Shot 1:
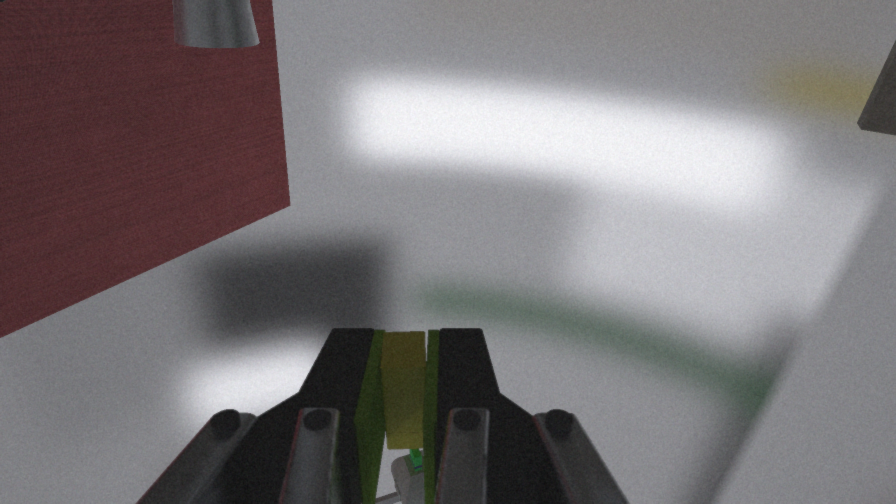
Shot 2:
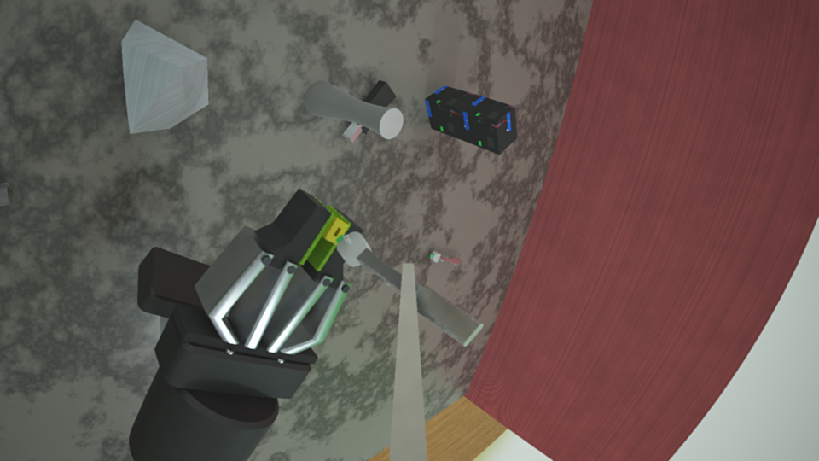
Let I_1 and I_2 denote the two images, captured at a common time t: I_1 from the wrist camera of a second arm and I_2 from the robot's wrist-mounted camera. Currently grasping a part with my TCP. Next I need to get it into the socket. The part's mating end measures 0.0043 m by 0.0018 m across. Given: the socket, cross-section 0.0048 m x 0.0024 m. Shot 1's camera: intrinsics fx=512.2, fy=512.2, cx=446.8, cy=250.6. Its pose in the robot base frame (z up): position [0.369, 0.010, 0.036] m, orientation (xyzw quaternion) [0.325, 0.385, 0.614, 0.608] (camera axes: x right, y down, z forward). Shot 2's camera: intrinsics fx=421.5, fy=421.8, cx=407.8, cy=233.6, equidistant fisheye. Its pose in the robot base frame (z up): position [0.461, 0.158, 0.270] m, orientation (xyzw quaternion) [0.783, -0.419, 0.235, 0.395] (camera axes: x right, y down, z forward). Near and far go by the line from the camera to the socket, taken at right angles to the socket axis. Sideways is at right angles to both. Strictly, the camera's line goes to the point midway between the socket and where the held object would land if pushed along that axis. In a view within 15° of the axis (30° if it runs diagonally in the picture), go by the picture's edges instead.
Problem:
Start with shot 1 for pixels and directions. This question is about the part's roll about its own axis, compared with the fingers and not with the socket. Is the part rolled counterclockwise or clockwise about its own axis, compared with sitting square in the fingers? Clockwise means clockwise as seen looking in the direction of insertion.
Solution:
Counterclockwise
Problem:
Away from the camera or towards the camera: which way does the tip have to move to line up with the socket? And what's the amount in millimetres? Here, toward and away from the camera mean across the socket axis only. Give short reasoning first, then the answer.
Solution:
Shot 1: tip at (415, 450), socket at (407, 429)
Shot 2: tip at (339, 238), socket at (337, 232)
Let g be the gap along the axis, d the offset away from shot 1's camera, and s the offset to the right in shot 1
s ≈ 1.5 mm
In shot 1 it looks 4.6 mm out along the axis: 0.66 g - 0.75 d + 0.01 s = 4.6
In shot 2 it looks 1.8 mm across the axis (down is positive): -1.0 d + 0.03 s = 1.8
Solving: g = 5.0 mm, d = -1.8 mm
Final answer: 1.8 mm away
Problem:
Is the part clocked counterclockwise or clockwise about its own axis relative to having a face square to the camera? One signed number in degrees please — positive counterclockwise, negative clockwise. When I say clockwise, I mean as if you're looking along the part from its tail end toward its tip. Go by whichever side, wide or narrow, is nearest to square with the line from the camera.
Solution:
-17
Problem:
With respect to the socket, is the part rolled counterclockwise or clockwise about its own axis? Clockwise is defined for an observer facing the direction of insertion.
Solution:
Clockwise
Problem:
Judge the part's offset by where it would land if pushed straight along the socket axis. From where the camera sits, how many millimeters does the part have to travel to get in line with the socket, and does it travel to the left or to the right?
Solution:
1.5 mm, to the left
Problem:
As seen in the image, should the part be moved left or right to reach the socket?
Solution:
Left
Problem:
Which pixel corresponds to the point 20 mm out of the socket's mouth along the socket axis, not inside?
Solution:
(410, 485)
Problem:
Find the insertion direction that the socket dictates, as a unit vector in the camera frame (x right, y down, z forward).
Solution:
[0.00, -0.87, -0.49]
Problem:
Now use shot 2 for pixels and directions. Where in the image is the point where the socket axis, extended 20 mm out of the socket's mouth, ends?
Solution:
(362, 250)
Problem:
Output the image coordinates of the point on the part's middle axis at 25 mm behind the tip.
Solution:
(371, 262)
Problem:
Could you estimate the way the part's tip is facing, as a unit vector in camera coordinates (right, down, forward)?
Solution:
[-0.67, -0.40, 0.63]
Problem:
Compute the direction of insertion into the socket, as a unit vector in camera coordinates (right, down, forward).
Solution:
[-0.67, -0.40, 0.63]
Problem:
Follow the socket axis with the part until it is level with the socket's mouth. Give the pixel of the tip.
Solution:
(333, 233)
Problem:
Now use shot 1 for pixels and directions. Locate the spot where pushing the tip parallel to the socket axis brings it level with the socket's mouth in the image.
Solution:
(414, 435)
